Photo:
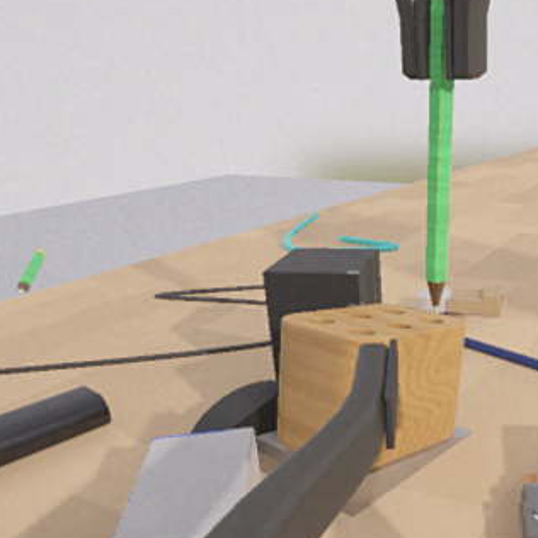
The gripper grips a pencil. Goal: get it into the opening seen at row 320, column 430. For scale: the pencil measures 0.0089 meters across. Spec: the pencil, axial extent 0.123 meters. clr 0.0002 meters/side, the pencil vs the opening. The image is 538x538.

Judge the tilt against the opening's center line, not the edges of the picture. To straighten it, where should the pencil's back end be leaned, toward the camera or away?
It should be leaned away from the camera.
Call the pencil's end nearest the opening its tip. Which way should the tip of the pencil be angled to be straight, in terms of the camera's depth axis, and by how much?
Toward the camera, 14°
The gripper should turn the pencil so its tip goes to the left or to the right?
So the tip goes to the left.
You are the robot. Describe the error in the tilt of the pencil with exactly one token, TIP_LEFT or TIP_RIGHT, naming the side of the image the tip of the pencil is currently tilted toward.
TIP_RIGHT
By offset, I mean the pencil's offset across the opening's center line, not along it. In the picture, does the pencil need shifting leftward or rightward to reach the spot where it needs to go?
It needs shifting leftward.
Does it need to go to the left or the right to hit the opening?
left
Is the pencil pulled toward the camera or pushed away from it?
pushed
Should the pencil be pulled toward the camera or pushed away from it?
pulled
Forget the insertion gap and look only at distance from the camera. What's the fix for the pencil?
Move it toward the camera.
